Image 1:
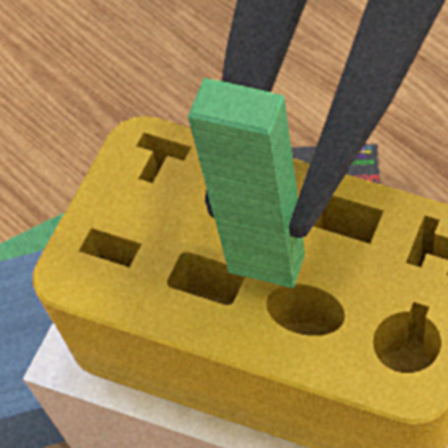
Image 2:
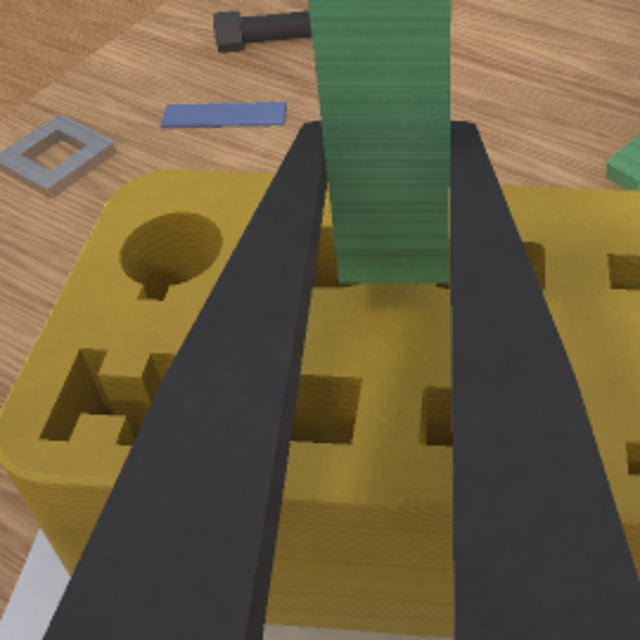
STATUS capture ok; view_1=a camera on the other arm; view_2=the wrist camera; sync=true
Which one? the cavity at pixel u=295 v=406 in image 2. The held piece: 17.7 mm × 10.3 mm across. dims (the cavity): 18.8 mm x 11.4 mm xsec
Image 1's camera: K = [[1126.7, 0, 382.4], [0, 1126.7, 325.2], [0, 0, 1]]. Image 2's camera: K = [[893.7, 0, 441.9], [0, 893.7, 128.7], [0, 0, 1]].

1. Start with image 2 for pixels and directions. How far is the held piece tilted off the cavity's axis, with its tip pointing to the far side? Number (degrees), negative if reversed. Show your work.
Tip at (395, 262)
30 mm back along its center line: (388, 120)
If it were straight, that would be at (388, 122)
The difference has a component of 2.2 px to the far side
At about 4.44 px/mm, that's 2.2 / 4.44 = 0.5 mm
Its tail end leans asin(0.5 / 30) = 1° that way, so its tip points to the near side
Answer: -1
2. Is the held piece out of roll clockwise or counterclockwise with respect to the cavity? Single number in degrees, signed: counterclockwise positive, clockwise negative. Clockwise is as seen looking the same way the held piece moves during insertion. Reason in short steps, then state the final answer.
Across its tip, its midline runs from (346, 262) to (444, 262)
Matched to the cavity, that would run from (347, 260) to (444, 265)
So it's rolled about 4° counterclockwise
Answer: 4
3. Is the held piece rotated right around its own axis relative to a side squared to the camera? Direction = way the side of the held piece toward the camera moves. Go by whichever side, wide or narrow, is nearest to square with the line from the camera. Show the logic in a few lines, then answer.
Across its tip, its midline runs from (346, 262) to (444, 262)
Square to the camera, that would run from (346, 265) to (444, 260)
So it's rolled about 4° left
Answer: no
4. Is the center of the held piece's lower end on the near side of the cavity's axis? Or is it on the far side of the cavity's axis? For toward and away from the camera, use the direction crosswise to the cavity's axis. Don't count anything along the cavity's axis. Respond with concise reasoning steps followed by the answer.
Image 2: tip at (395, 262), cavity at (295, 406)
Image 1: tip at (267, 265), cavity at (345, 217)
Let g be the gap along the axis, d the offset away from image 2's camera, and s the offset to the right in image 2
s ≈ 18.0 mm
In image 2 it looks 18.4 mm out along the axis: 0.56 g + 0.82 d - 0.09 s = 18.4
In image 1 it looks -11.5 mm out along the axis: 0.53 g - 0.84 d + 0.13 s = -11.5
Solving: g = 6.0 mm, d = 20.3 mm
Answer: far side
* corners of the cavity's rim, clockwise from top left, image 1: (320, 191), (384, 210), (370, 244), (305, 224)
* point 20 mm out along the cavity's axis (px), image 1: (343, 176)
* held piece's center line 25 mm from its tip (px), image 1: (257, 215)
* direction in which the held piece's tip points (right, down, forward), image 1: [0.00, 0.43, 0.90]
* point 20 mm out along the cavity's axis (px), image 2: (279, 323)
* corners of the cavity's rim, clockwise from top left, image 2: (242, 370), (362, 378), (351, 445), (223, 436)
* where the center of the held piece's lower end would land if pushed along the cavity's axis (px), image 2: (396, 286)
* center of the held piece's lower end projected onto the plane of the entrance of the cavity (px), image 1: (269, 276)
